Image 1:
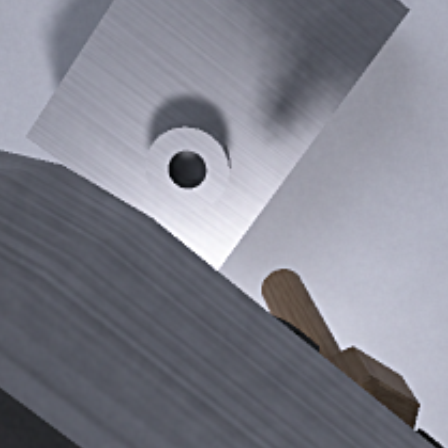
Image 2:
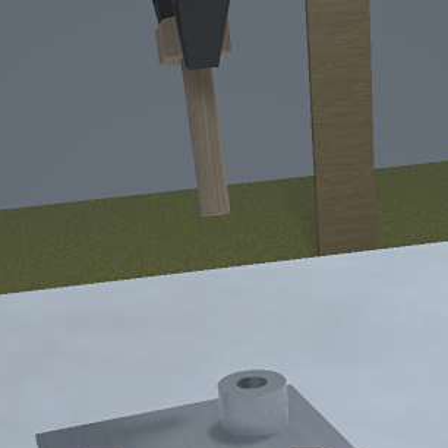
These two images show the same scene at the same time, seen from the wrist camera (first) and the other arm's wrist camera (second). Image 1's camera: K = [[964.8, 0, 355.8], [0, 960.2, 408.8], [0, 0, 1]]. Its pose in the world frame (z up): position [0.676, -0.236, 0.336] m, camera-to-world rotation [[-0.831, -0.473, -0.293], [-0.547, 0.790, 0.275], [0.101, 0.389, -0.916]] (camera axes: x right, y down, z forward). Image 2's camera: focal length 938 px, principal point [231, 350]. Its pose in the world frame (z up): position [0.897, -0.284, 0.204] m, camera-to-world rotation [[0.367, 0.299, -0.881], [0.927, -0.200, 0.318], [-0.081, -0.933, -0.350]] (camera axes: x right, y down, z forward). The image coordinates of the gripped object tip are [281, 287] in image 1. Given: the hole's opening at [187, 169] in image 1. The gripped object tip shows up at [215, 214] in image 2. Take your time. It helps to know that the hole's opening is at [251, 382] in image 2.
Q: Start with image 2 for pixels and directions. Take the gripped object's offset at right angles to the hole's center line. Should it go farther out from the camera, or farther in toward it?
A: Farther in toward the camera, 26 mm.

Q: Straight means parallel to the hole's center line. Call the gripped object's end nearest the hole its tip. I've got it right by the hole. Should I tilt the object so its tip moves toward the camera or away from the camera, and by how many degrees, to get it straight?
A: Tip away from the camera, 15°

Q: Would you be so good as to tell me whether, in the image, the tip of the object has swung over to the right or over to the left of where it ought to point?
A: It has swung 3° over to the right.

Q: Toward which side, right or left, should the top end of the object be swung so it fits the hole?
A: right
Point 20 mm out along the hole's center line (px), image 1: [181, 184]
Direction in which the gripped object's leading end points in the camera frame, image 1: [-0.28, -0.53, 0.80]
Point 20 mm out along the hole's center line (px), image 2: [246, 315]
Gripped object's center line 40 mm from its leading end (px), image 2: [197, 74]
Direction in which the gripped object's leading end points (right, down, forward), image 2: [0.13, 0.99, 0.10]
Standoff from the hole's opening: 43 mm
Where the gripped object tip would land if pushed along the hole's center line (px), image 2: [228, 352]
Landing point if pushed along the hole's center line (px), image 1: [276, 239]

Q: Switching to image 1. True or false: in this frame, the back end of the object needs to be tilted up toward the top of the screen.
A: True

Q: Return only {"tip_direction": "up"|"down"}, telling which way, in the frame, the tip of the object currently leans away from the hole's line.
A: {"tip_direction": "up"}
